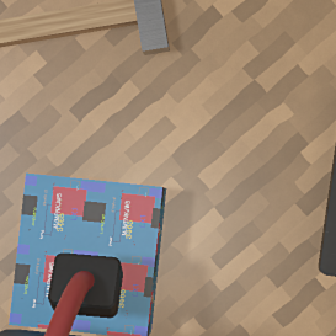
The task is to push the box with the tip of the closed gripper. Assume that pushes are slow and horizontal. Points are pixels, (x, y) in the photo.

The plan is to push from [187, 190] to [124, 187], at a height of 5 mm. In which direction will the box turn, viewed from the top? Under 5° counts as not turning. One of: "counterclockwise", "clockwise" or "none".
counterclockwise
